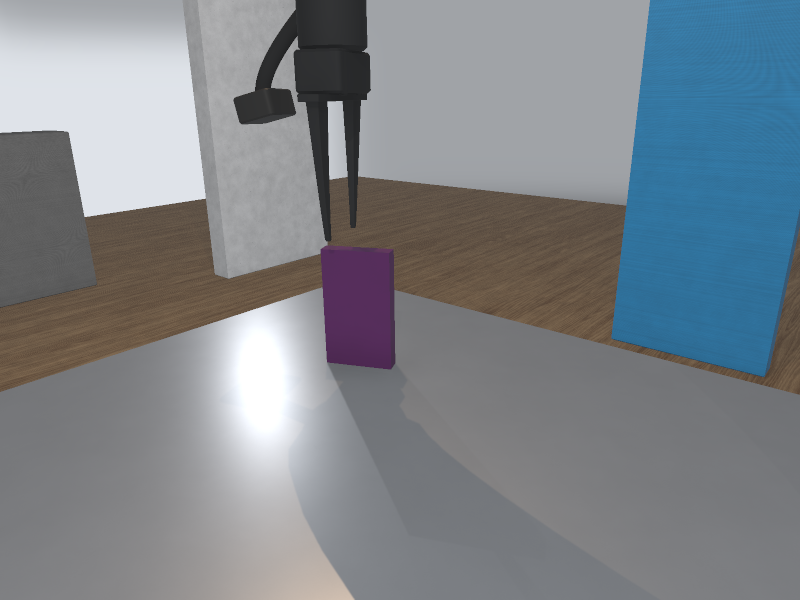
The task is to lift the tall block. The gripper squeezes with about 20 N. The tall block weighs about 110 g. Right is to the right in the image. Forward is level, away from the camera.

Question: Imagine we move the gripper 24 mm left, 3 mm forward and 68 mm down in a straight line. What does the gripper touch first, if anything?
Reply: Nothing
